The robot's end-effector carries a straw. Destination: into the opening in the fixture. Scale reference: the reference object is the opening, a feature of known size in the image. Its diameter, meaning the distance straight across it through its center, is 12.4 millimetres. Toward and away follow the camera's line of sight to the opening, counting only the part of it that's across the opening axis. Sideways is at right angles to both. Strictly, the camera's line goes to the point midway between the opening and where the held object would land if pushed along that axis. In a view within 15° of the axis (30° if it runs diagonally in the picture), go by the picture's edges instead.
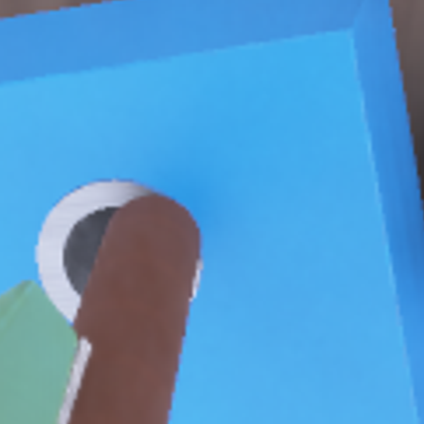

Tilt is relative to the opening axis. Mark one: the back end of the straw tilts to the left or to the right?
right
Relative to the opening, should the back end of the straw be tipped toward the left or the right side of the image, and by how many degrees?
Toward the left side, 5 degrees
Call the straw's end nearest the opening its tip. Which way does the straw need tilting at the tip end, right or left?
Right
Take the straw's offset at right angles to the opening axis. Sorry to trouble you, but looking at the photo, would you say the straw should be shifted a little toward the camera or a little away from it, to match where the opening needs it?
away
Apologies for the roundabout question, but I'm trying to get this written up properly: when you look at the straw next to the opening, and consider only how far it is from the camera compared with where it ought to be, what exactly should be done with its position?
Move it farther from the camera
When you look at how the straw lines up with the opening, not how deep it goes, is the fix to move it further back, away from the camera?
Yes
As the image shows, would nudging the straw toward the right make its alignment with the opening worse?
Yes
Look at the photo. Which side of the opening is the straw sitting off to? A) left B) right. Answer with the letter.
B
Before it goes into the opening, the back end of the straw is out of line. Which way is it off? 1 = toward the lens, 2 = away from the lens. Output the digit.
1
